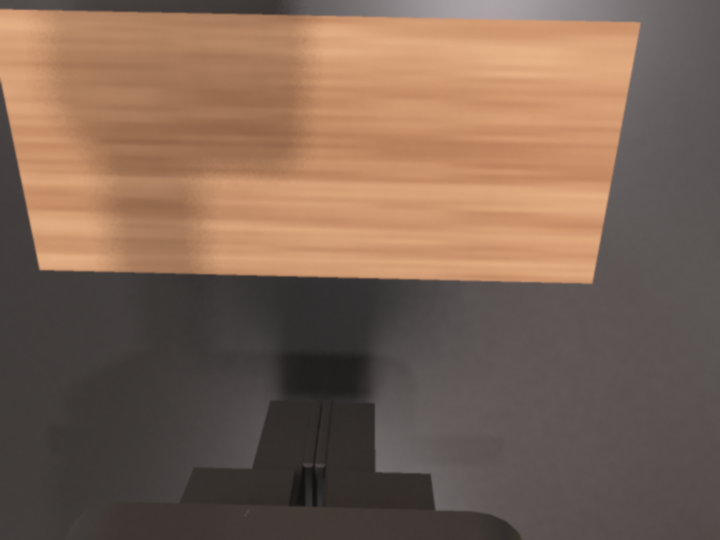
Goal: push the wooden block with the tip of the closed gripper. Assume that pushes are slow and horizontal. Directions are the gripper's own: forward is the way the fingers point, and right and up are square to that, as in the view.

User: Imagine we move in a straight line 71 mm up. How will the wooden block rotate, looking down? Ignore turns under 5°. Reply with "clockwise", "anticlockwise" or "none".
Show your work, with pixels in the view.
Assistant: The push goes from (323, 436) to (321, 156).
In the view, it goes mostly up.
The center of mass is at (319, 142).
The push's line passes through the center of mass.
Pushing up, through the center of mass, slides it with almost no turn.
Answer: none
